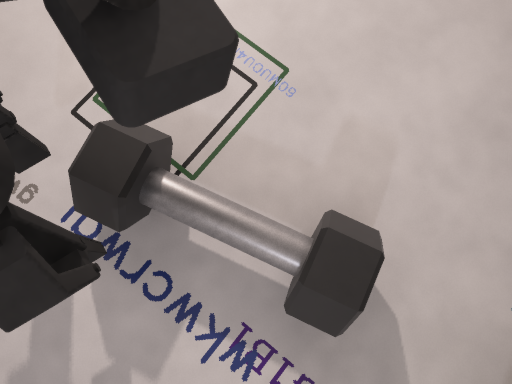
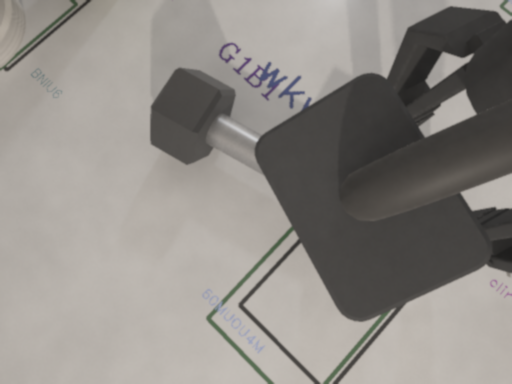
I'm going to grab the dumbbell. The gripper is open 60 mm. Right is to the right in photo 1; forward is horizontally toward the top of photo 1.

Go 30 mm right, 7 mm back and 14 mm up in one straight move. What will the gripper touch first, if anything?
The dumbbell
